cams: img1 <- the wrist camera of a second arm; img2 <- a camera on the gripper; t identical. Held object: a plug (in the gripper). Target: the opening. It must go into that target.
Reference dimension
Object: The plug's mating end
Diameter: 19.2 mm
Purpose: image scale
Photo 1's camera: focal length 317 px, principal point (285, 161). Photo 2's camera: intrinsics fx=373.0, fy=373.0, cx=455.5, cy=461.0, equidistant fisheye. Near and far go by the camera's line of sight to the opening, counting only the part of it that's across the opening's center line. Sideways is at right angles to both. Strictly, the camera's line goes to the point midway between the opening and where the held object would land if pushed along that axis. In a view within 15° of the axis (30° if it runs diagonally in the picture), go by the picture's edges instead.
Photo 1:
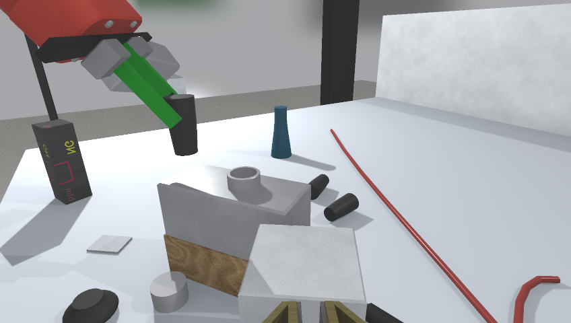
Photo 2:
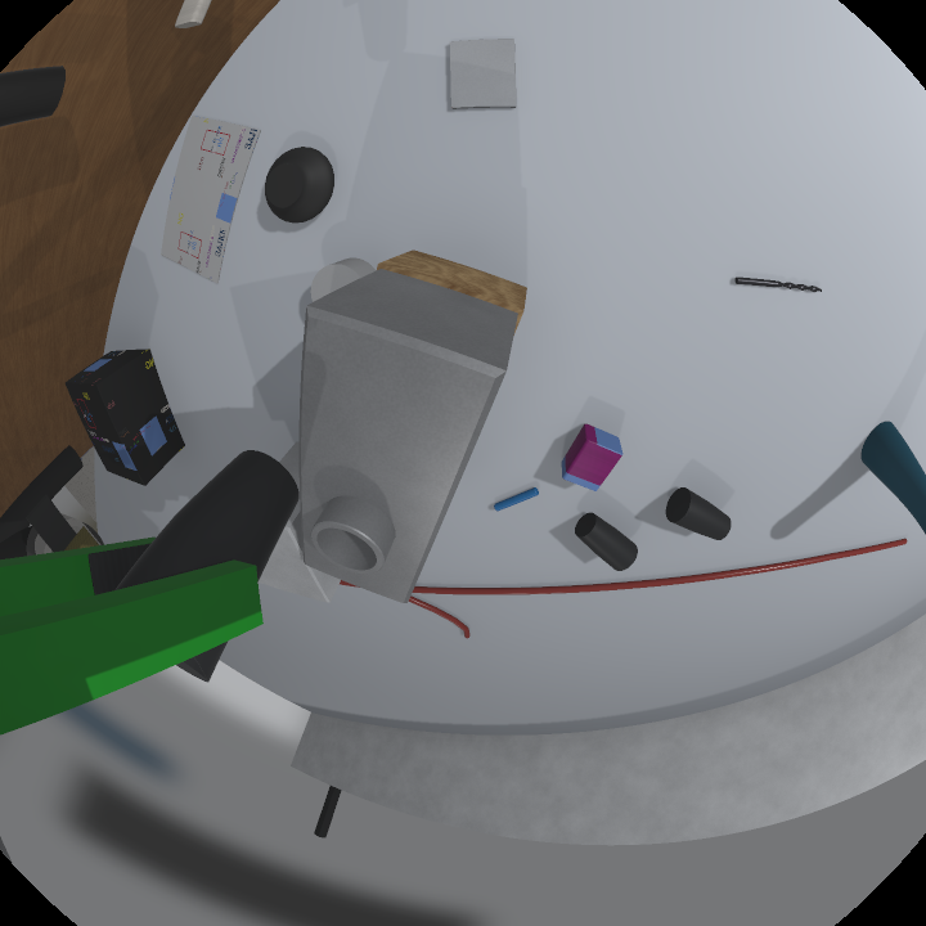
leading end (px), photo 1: (186, 152)
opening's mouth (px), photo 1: (243, 172)
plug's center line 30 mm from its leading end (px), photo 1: (180, 111)
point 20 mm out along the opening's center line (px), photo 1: (241, 146)
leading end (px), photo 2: (266, 481)
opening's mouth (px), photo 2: (346, 550)
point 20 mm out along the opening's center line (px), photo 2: (319, 605)
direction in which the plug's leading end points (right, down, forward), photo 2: [0.18, -0.61, 0.77]
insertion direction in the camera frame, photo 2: [0.20, -0.61, 0.76]
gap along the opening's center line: 15.3 mm
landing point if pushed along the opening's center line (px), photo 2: (301, 438)
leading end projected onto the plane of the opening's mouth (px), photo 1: (189, 171)

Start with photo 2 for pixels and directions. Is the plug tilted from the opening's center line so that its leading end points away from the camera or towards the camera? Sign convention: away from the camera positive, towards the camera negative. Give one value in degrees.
1.2

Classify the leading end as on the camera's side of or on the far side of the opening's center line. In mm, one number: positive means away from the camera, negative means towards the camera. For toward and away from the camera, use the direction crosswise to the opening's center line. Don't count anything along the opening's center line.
-31.5

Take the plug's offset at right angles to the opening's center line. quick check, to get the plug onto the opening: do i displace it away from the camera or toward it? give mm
away from the camera, 31.5 mm
